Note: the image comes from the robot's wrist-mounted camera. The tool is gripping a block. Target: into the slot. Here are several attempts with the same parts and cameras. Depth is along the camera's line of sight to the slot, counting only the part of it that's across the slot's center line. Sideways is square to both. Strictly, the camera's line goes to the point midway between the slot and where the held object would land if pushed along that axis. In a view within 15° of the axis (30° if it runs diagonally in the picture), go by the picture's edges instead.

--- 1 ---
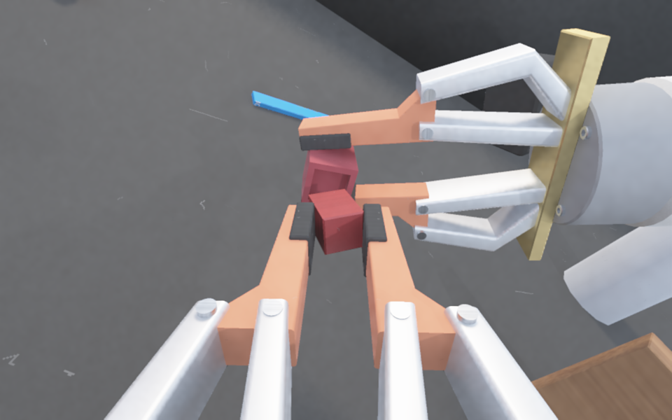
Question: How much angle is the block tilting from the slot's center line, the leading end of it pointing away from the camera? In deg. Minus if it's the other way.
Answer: 9
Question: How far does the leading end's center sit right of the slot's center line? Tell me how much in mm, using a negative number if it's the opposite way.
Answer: -1.1
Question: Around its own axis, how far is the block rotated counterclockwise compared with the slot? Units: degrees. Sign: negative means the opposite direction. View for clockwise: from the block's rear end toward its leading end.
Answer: 14
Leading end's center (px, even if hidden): (327, 208)
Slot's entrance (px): (328, 187)
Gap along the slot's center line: 12.2 mm

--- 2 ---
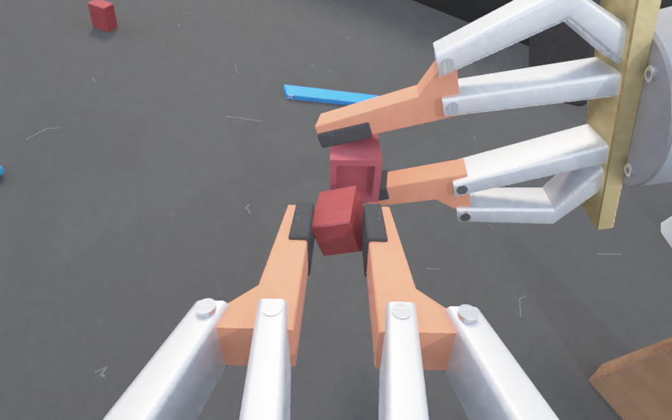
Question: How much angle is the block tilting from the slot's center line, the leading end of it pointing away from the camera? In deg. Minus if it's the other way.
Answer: 0
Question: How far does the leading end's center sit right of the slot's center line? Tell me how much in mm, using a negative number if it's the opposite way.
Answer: -4.8
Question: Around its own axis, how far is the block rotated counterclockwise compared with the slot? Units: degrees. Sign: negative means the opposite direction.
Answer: 19
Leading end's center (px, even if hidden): (343, 202)
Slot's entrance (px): (355, 182)
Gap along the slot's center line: 8.6 mm

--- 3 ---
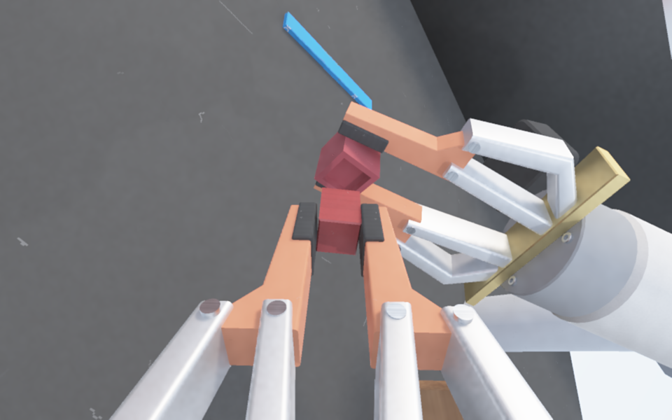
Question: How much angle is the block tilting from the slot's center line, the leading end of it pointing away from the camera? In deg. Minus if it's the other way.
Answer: 10
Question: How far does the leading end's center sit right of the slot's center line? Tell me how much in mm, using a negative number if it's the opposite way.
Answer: -1.6
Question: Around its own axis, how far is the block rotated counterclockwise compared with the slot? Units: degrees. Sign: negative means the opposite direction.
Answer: 33
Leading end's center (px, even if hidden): (338, 204)
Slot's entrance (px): (346, 178)
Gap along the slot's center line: 18.2 mm

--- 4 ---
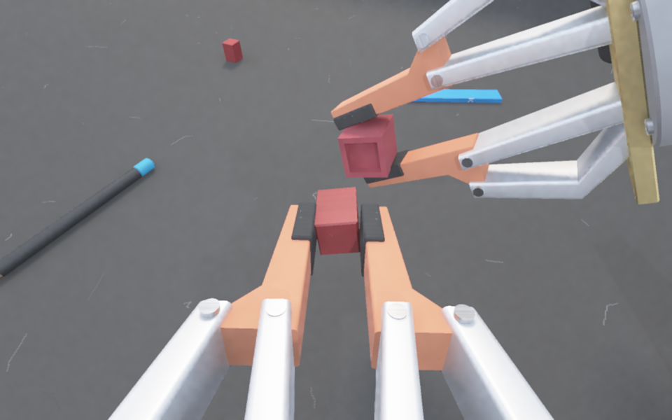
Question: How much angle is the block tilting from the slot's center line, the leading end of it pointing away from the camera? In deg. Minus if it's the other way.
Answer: 8
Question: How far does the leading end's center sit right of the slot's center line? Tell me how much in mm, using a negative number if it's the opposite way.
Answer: -0.1
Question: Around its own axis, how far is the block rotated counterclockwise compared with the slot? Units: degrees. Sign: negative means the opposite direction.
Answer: -5
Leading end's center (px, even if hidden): (338, 203)
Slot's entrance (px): (362, 158)
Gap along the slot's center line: 31.2 mm

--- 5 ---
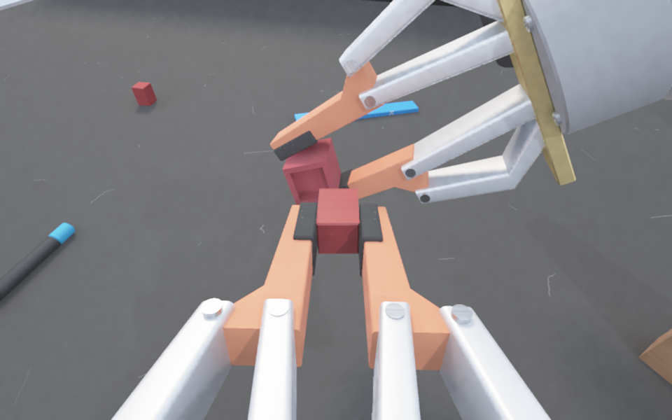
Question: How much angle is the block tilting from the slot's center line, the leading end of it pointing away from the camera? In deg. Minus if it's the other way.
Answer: -1
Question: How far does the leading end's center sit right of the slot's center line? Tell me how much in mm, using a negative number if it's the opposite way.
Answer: 12.9
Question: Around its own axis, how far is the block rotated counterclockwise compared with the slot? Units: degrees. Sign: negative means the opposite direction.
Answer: -13
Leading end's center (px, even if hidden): (338, 203)
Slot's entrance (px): (310, 184)
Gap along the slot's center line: 20.7 mm

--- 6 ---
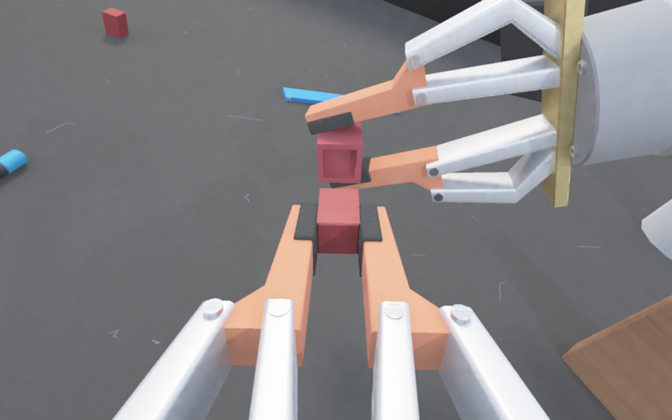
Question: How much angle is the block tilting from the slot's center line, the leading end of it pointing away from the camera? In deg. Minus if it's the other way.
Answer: 0
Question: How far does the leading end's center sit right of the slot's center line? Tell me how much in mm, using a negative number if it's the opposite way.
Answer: 0.0
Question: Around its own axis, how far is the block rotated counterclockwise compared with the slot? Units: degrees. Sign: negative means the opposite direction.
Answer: 0
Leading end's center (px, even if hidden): (338, 203)
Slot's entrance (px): (339, 164)
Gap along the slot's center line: 29.8 mm

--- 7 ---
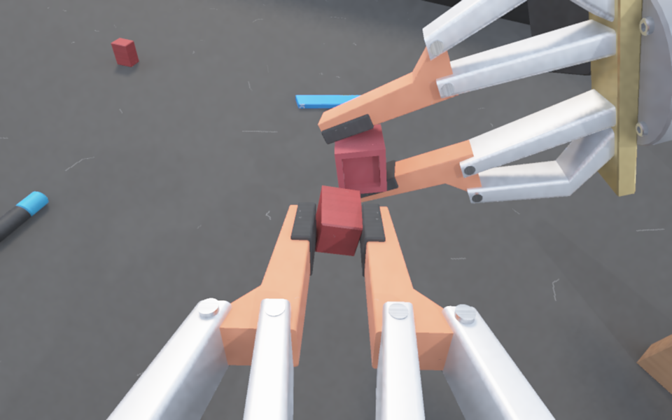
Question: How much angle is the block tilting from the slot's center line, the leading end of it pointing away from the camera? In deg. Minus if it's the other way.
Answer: -4
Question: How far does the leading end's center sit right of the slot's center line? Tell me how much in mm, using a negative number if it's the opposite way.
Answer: -10.1
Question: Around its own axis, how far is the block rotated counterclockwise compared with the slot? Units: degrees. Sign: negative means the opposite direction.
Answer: -18
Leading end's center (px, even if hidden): (337, 201)
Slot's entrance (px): (361, 173)
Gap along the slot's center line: 13.8 mm

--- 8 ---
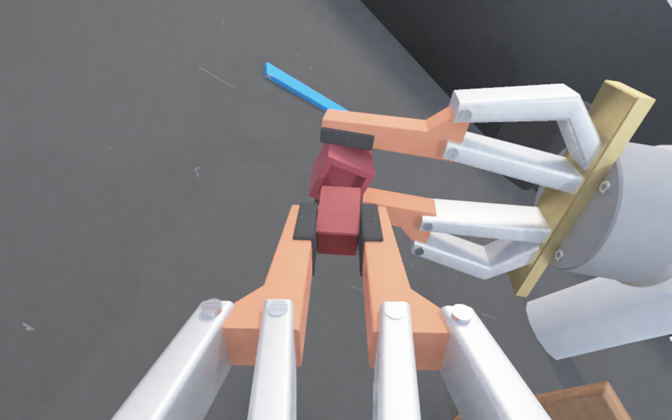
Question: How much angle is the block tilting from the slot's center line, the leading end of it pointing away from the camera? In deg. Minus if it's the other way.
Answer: -15
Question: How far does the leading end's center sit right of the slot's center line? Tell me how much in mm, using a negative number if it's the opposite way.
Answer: 0.1
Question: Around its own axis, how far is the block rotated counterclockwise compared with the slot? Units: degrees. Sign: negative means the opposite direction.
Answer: 24
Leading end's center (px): (340, 198)
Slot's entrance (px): (340, 186)
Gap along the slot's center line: 8.1 mm
